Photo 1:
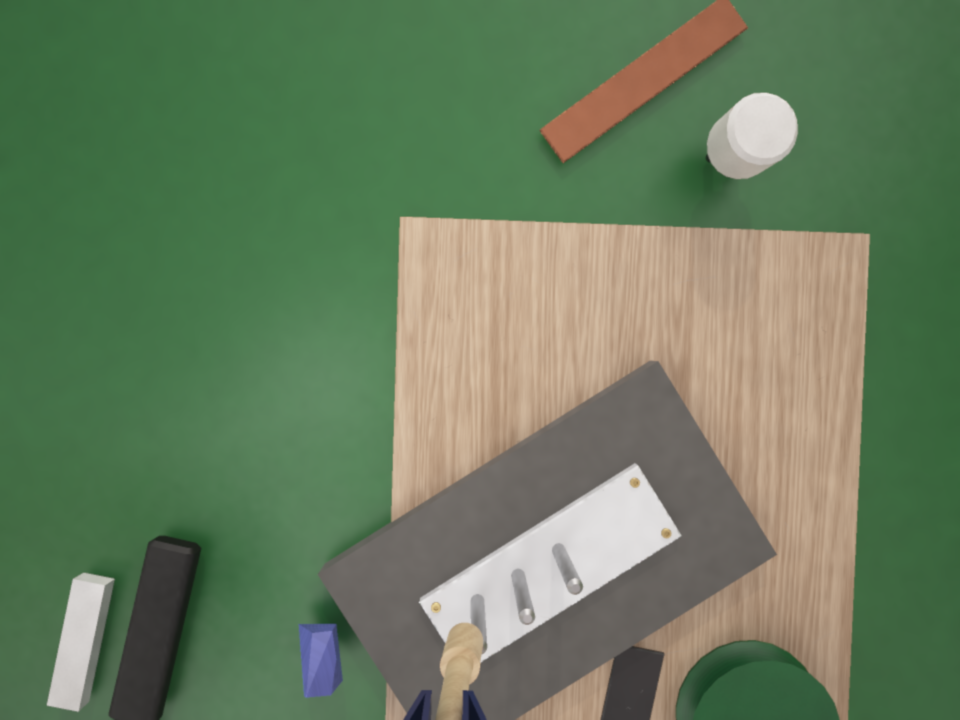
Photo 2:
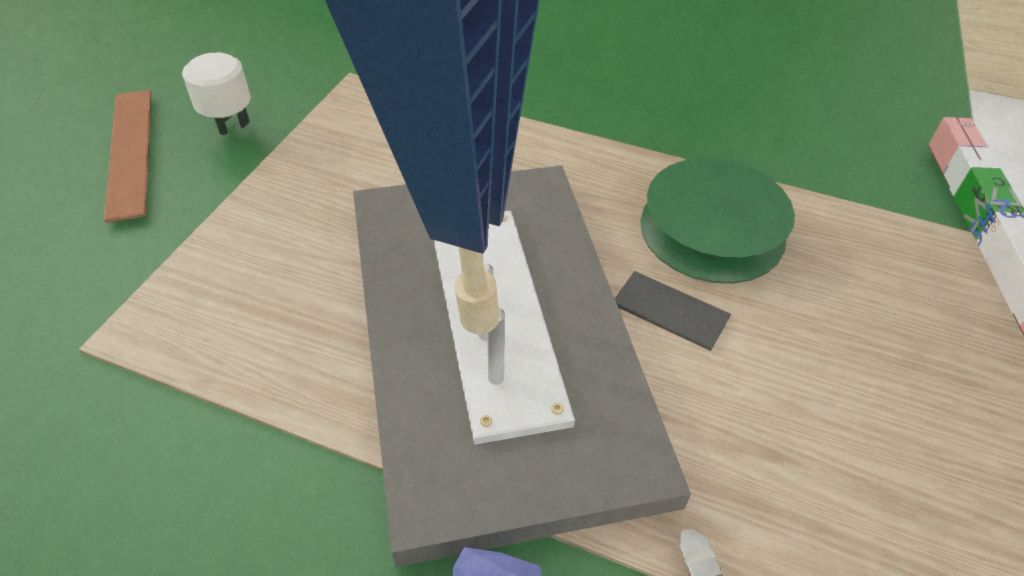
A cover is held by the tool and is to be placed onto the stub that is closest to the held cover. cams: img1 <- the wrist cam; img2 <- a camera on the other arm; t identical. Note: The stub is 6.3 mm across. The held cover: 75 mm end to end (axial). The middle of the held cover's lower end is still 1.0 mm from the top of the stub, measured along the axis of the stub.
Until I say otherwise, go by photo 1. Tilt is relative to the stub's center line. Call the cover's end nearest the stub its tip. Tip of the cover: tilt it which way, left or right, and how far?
5° to the left

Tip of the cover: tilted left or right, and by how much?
Right by 5°

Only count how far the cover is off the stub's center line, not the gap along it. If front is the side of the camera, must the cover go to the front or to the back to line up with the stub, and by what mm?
To the back, 4 mm.

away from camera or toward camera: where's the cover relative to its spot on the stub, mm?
toward camera, 4 mm

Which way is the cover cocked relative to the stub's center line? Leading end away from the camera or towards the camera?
away

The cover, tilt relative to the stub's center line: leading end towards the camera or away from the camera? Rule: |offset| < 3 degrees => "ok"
ok
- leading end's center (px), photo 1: [465, 640]
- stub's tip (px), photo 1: [479, 649]
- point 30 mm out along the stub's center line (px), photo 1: [481, 698]
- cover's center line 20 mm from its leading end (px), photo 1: [459, 668]
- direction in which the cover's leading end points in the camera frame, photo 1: [0.07, 0.01, 1.00]
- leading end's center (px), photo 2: [479, 317]
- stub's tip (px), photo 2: [496, 311]
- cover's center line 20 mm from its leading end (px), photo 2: [474, 282]
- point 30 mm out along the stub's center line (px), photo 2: [496, 251]
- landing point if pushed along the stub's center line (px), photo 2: [480, 319]
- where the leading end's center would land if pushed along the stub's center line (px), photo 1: [465, 638]

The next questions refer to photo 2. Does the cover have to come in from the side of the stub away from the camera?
No

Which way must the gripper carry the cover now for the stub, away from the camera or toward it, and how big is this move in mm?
Away from the camera, 3 mm.

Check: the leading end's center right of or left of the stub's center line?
left

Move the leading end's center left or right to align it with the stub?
right
